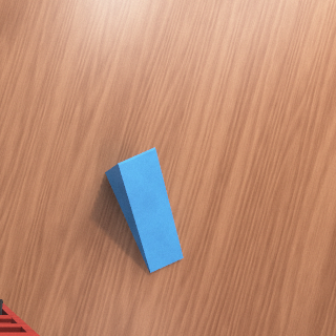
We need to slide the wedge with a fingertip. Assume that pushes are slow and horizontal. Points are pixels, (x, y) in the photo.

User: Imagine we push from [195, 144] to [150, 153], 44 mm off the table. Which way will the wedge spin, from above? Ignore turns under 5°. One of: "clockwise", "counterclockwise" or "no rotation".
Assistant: counterclockwise

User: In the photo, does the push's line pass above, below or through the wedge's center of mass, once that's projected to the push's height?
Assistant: Above it

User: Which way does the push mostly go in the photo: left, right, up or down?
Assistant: left
